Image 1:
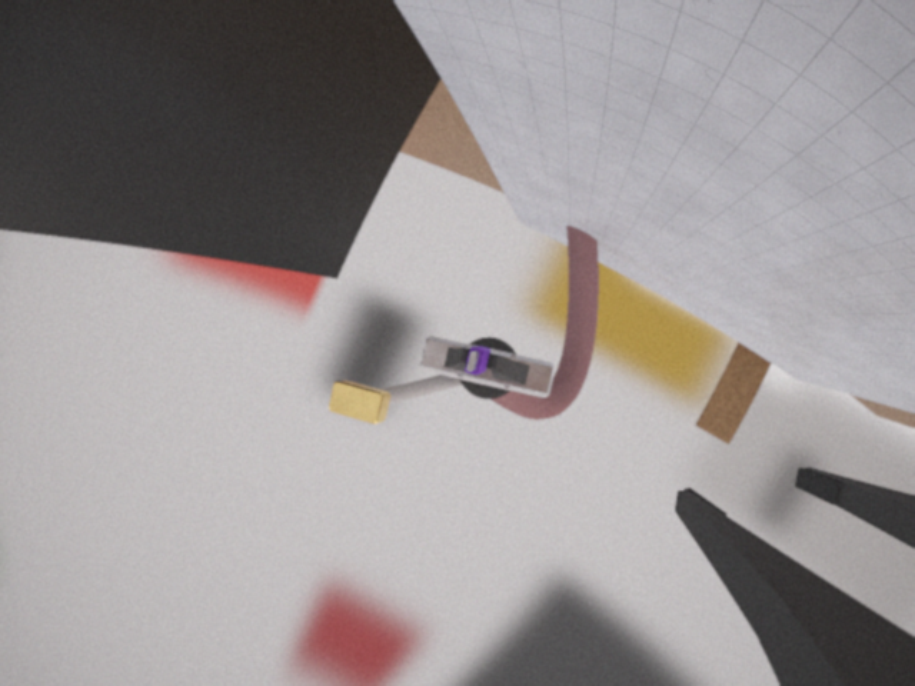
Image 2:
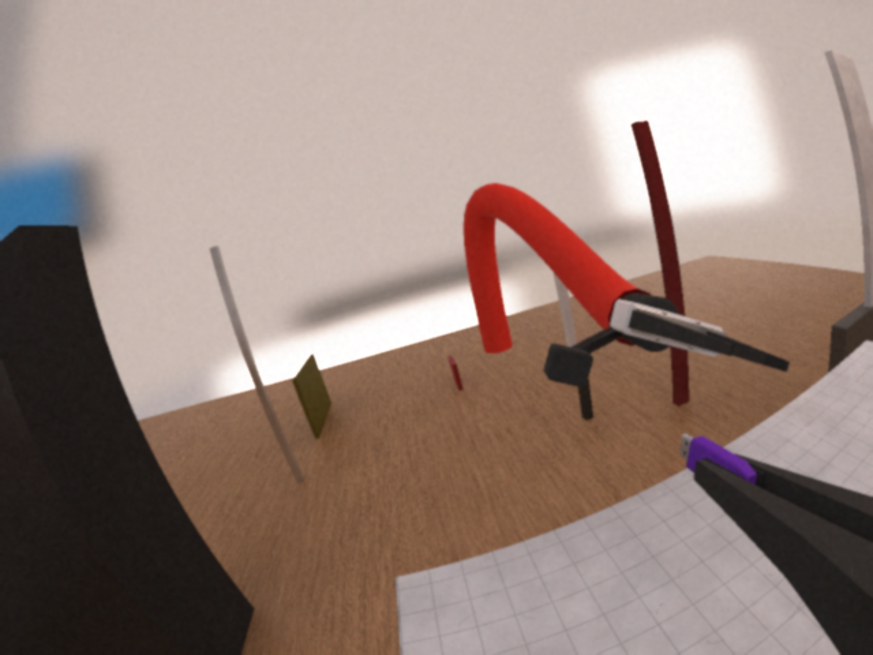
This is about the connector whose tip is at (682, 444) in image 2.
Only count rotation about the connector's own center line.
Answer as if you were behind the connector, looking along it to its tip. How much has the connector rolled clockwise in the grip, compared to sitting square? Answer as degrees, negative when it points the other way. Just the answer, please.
-2.4
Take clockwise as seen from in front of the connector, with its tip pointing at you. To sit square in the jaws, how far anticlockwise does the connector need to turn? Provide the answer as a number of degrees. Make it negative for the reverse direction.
2.4
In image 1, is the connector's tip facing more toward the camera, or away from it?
Toward
